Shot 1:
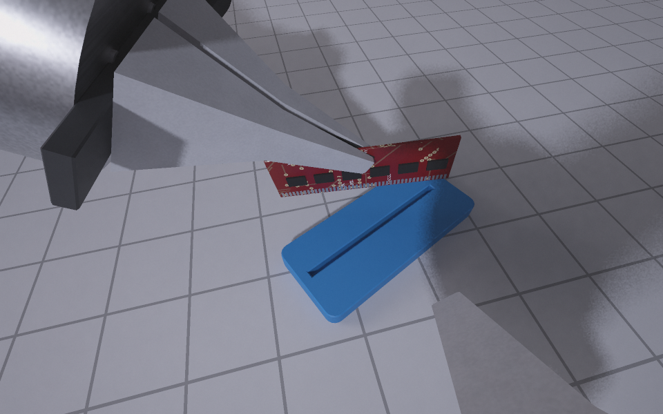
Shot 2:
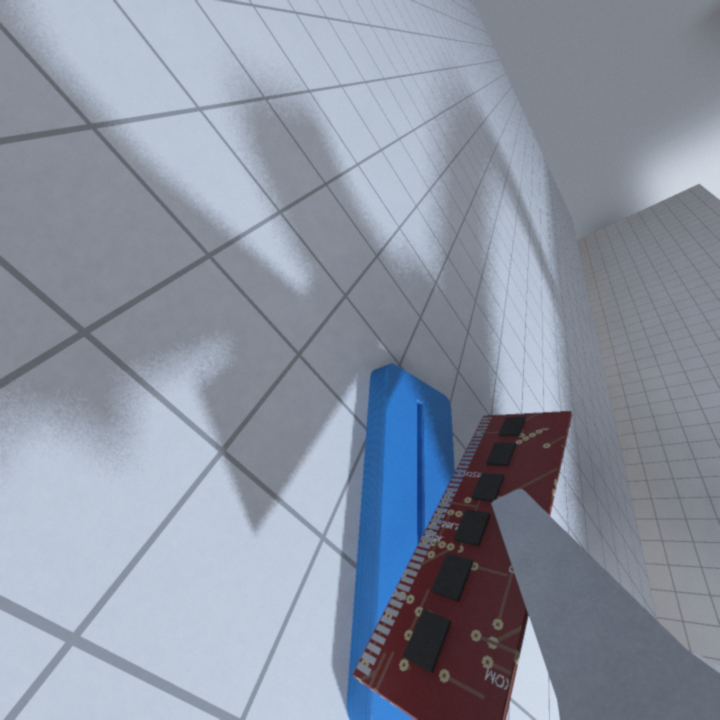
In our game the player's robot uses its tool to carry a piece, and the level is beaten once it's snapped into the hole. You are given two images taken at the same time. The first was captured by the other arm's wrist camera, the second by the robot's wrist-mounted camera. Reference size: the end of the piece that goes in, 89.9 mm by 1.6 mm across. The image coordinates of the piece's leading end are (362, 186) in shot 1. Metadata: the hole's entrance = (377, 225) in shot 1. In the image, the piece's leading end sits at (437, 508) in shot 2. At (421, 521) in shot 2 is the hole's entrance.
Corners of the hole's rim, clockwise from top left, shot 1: (308, 270), (429, 185), (433, 188), (313, 275)
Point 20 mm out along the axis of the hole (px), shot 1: (380, 203)
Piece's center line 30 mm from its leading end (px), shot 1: (359, 149)
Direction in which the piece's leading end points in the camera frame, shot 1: [0.13, 0.52, 0.84]
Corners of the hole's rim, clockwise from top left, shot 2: (417, 402), (422, 404), (426, 692), (419, 694)
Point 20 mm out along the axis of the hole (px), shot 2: (473, 522)
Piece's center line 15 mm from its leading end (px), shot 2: (485, 515)
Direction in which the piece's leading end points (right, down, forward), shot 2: [-0.70, 0.16, 0.69]
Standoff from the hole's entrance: 17.4 mm
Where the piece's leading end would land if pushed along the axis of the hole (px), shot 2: (392, 509)
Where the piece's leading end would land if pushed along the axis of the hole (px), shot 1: (360, 206)

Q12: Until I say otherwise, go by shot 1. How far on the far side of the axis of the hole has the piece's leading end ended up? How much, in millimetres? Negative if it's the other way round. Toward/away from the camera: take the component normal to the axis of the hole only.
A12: 12.1

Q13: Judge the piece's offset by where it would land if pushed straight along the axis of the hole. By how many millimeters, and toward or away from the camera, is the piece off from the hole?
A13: 12.1 mm away from the camera.

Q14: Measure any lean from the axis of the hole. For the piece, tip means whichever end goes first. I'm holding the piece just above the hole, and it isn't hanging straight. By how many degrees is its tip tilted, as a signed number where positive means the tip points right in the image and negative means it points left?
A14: 5°

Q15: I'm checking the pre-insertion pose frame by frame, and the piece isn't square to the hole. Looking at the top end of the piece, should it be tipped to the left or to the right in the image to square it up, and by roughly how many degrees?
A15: To the right, about 5°

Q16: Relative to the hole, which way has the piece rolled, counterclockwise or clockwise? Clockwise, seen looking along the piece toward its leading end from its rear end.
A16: Clockwise

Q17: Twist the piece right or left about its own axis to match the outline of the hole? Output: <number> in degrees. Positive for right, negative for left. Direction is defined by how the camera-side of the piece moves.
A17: 36

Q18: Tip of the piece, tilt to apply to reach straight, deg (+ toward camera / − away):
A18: 7°

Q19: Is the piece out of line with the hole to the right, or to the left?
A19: left

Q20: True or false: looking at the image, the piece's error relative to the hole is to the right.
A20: False

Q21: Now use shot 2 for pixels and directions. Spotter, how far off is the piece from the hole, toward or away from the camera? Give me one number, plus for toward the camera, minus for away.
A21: +15.5 mm

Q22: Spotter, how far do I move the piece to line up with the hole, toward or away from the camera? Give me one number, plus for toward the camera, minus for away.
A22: -15.5 mm

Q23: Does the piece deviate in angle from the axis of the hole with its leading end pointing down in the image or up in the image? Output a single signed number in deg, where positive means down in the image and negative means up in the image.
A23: -8

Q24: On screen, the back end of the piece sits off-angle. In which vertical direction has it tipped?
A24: Down
